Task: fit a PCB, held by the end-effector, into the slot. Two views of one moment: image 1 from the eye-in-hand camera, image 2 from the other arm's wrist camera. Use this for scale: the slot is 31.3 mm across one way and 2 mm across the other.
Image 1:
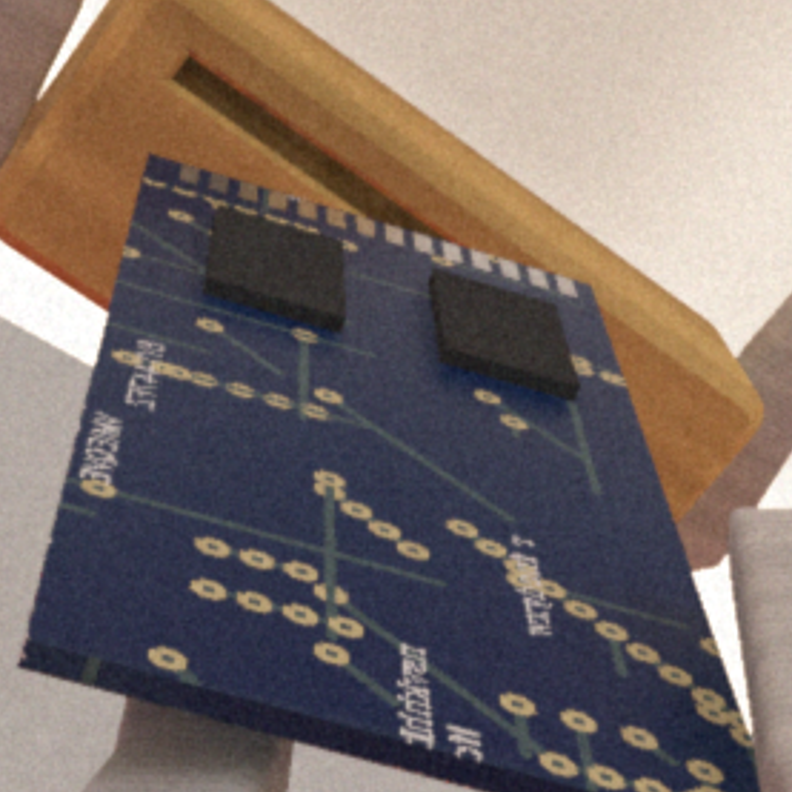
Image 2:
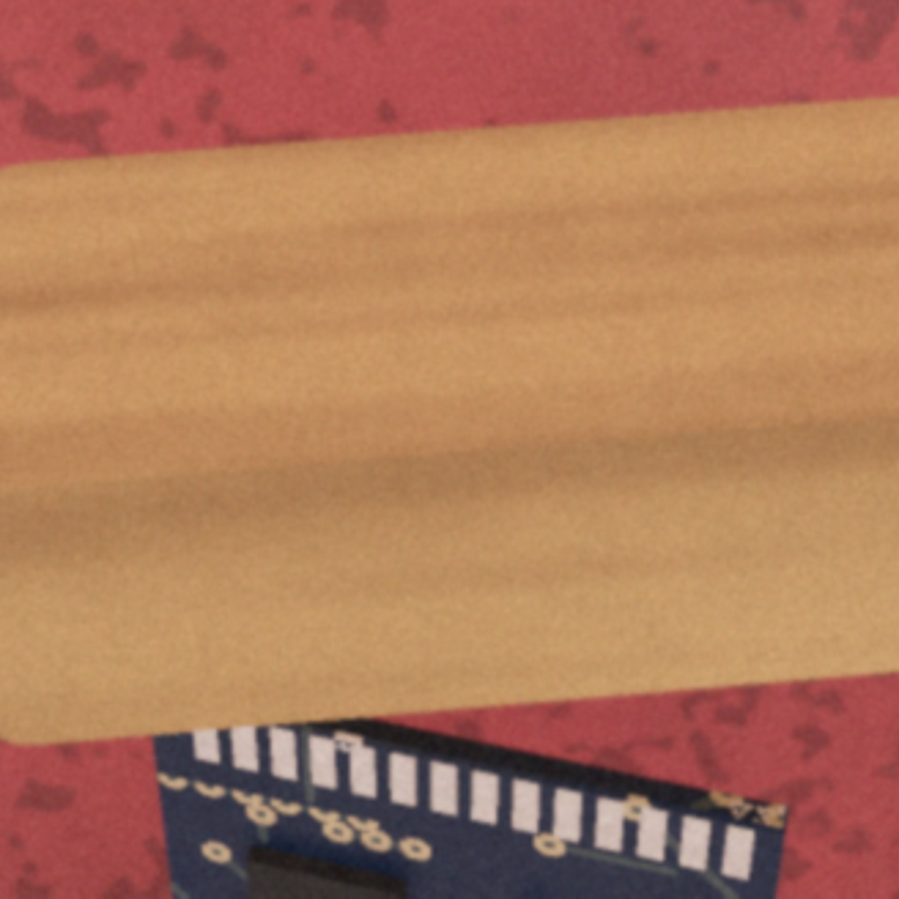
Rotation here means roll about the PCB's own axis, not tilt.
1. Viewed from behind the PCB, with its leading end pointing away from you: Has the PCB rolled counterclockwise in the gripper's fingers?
no
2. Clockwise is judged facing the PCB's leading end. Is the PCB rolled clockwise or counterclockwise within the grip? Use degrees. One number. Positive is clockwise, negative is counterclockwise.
-20
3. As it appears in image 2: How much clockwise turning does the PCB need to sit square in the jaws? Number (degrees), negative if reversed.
20
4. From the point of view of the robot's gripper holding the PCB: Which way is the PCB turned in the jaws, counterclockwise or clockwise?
clockwise
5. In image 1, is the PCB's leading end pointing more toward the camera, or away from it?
away
